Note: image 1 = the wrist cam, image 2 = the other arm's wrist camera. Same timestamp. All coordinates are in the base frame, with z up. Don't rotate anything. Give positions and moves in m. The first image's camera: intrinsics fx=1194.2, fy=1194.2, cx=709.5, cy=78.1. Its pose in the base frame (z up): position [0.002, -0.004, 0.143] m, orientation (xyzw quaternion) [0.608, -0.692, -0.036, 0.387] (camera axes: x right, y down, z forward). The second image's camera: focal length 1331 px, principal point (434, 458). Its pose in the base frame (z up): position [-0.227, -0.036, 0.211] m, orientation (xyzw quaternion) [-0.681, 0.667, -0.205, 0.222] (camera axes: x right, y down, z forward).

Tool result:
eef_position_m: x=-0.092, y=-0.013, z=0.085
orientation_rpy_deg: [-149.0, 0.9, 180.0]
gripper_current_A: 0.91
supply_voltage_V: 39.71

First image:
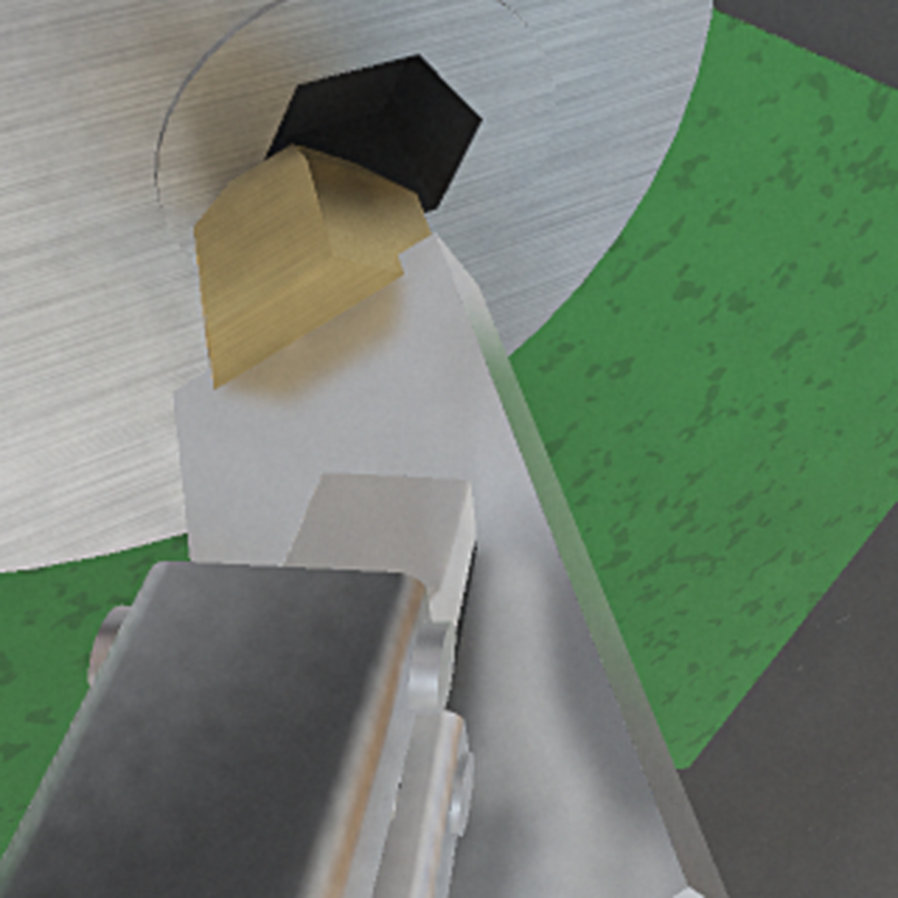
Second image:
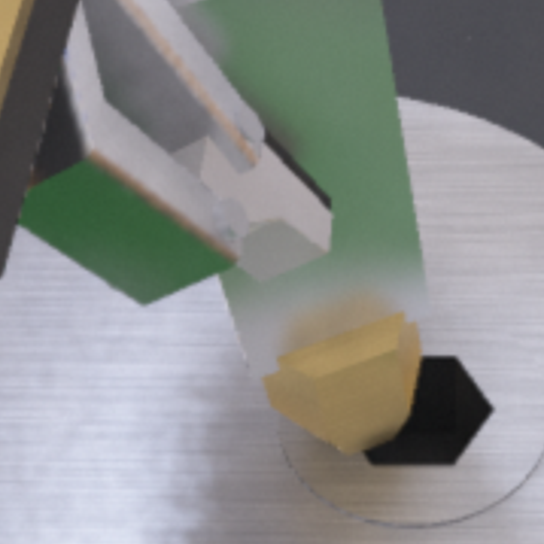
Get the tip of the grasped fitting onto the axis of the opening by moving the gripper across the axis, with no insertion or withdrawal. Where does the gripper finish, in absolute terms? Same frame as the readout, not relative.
x=-0.089, y=-0.023, z=0.085
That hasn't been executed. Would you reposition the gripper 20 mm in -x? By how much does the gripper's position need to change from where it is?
x=-0.020, y=0.000, z=0.000
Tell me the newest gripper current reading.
0.91 A
